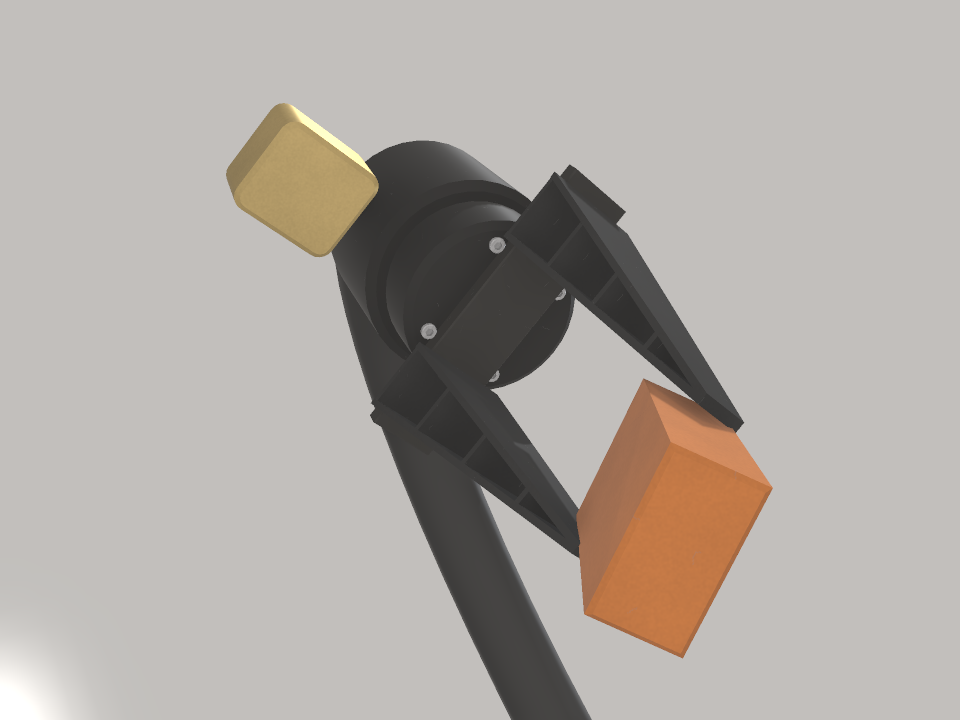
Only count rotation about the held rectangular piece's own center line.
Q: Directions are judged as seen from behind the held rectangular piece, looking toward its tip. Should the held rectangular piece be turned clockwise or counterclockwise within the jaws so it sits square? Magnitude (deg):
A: counterclockwise, 14°

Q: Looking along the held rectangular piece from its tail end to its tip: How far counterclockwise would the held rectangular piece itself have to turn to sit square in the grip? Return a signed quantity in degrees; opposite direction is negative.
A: 14

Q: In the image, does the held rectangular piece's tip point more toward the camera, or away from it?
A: toward
